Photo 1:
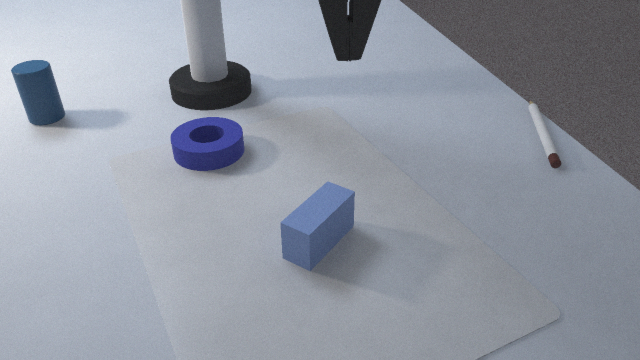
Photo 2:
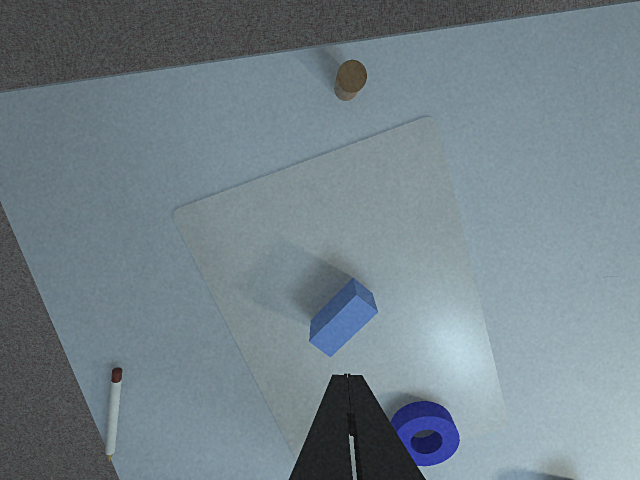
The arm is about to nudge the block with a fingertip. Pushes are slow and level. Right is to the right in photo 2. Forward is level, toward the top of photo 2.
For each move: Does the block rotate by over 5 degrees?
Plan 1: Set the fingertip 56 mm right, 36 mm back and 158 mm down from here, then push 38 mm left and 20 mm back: No.
